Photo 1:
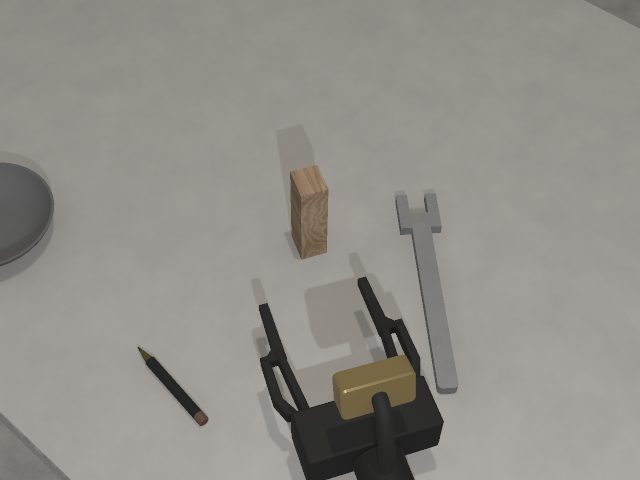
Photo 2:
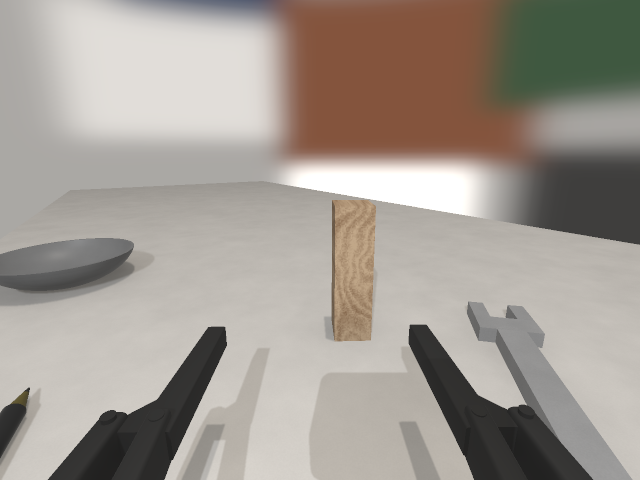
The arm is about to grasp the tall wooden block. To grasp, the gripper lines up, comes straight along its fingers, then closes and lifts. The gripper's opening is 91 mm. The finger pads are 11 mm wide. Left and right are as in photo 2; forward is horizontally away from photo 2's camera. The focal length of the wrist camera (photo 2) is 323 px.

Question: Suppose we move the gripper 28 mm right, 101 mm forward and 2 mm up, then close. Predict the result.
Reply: It's held firmly, and lifts cleanly.

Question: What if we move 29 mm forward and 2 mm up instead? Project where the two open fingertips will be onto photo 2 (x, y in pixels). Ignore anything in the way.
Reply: [240, 306] and [395, 304]

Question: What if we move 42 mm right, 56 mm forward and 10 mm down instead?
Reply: [313, 304] and [447, 303]

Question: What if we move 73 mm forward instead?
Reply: [254, 281] and [381, 280]

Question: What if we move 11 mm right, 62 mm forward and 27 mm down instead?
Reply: [269, 323] and [399, 322]

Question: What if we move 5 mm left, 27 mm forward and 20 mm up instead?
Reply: [229, 278] and [390, 276]

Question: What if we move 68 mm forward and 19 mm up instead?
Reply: [251, 258] and [384, 256]

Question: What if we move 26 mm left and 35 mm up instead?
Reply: [165, 270] and [359, 268]

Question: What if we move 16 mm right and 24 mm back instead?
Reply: [248, 367] and [462, 364]
